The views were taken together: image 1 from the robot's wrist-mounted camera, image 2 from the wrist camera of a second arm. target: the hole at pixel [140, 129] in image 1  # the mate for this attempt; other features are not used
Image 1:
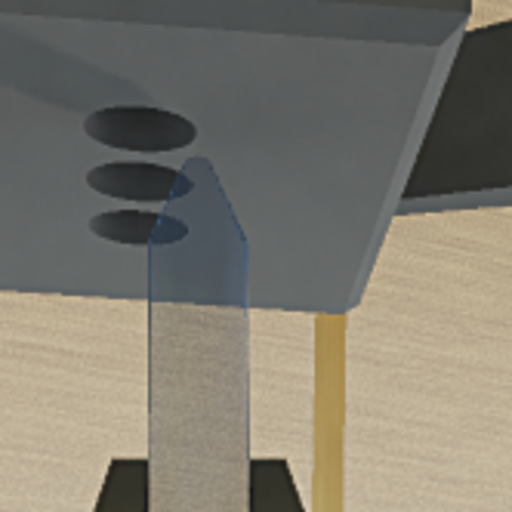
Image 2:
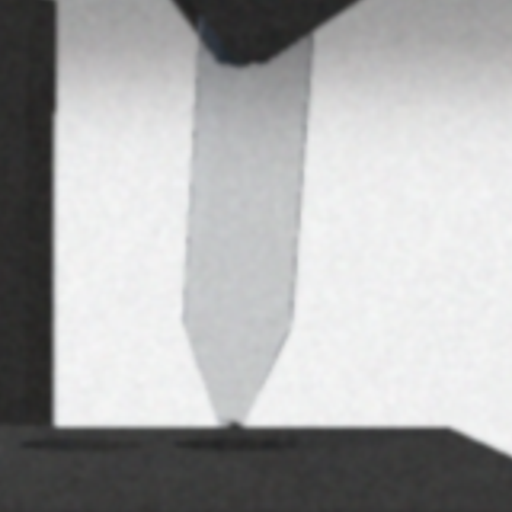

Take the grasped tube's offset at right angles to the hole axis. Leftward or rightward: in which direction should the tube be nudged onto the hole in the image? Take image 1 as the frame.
Leftward
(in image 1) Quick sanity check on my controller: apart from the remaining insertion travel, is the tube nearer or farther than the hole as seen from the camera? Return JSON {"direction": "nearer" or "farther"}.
{"direction": "farther"}
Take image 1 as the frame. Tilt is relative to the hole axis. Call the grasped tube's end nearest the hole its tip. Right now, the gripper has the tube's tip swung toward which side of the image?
Left
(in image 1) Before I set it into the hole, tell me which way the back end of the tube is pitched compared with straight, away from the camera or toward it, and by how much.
Toward the camera by 3°
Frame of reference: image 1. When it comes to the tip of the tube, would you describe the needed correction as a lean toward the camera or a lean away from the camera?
Toward
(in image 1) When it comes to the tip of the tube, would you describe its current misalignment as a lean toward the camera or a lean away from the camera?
Away
